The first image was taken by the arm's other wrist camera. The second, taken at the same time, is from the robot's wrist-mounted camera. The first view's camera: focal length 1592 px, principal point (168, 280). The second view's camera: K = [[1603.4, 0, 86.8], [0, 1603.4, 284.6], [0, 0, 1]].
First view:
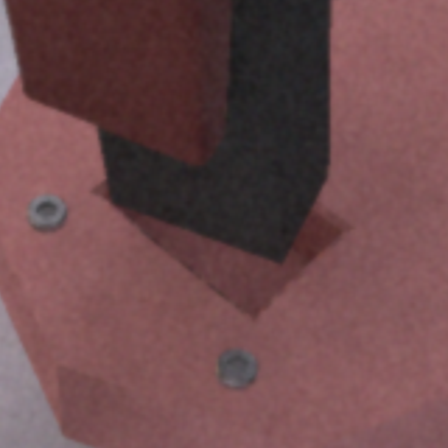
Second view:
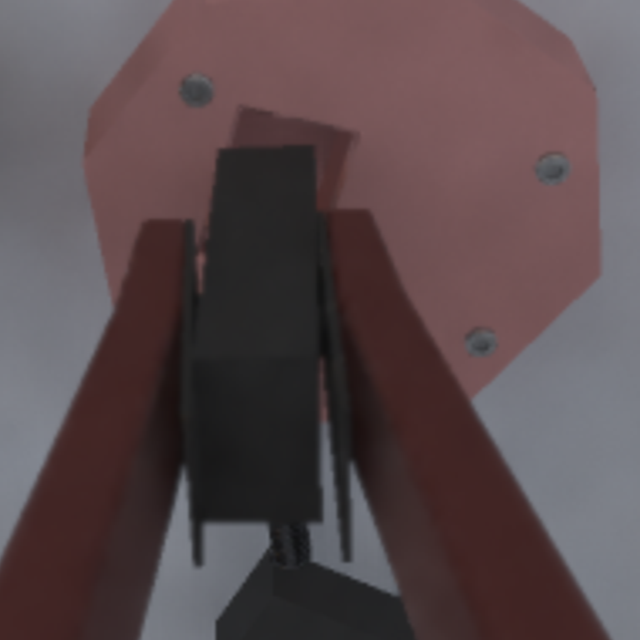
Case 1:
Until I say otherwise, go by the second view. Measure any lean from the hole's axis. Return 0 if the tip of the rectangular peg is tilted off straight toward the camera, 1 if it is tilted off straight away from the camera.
1
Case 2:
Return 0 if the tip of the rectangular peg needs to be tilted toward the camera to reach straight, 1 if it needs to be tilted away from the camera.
0
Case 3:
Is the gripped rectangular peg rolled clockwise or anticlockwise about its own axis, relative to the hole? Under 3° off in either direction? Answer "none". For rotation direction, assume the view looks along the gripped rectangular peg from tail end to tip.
anticlockwise
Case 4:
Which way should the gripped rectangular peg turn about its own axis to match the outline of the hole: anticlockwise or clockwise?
clockwise
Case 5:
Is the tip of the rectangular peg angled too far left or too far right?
Too far right
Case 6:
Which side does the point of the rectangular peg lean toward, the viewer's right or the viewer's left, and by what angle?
The viewer's right, 3°
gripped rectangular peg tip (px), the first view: (220, 188)
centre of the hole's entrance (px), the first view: (221, 209)
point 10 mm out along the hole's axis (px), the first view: (225, 148)
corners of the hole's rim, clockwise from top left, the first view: (100, 191), (193, 114), (344, 228), (252, 312)
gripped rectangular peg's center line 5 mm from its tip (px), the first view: (217, 158)
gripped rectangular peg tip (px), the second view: (269, 217)
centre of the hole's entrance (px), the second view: (275, 197)
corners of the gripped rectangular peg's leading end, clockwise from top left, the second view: (217, 148), (315, 144), (319, 283), (225, 286)
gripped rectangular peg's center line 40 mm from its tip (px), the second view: (261, 393)
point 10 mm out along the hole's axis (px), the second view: (278, 239)
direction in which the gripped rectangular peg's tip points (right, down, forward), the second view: [0.12, -0.46, 0.88]
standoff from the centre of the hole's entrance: 4.6 mm
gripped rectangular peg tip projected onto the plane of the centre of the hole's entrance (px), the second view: (268, 198)
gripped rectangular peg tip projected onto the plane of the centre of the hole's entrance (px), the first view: (218, 215)
